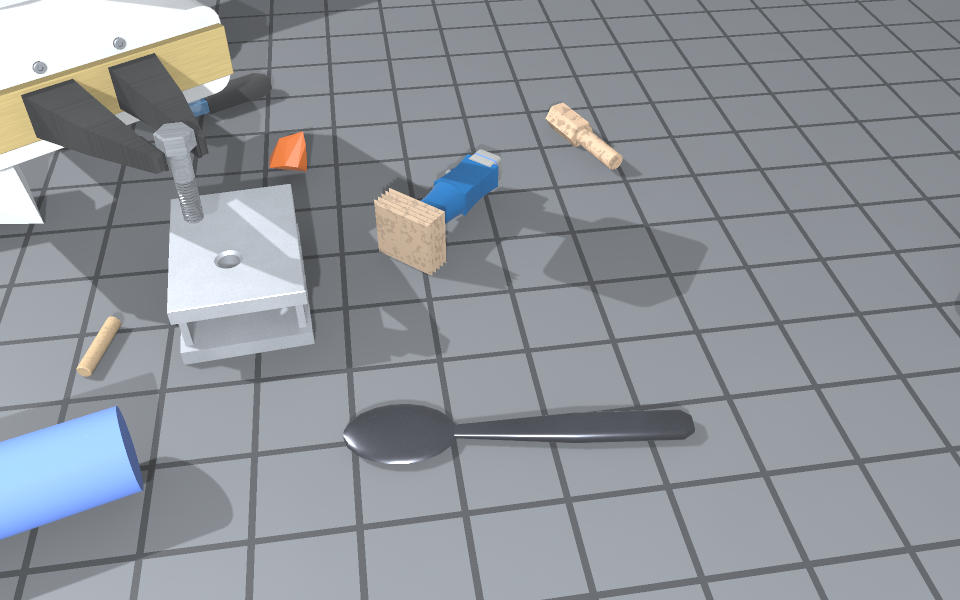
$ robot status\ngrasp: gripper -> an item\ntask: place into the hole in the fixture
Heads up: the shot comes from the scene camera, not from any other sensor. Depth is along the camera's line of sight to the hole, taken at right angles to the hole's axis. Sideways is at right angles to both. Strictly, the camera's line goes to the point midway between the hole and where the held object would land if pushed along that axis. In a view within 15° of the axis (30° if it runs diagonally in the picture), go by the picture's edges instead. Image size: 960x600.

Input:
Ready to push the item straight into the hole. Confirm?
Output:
Not yet. Swing the item's top 2° toward the camera, pivoting on its tip. Move the item 0.0087 m right and 0.0107 m toward the camera. Then push it straight in.
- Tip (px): (194, 218)
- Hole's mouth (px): (228, 259)
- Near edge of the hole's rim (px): (230, 266)
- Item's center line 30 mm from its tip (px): (178, 152)
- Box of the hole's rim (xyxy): [217, 252, 239, 266]
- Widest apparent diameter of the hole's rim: 23 px
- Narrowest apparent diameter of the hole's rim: 14 px
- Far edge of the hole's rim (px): (226, 252)
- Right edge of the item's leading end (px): (204, 216)
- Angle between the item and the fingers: 92°
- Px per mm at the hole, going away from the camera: 1.6
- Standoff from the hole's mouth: 0.0156 m
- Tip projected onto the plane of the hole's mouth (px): (202, 248)
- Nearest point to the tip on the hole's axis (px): (220, 229)
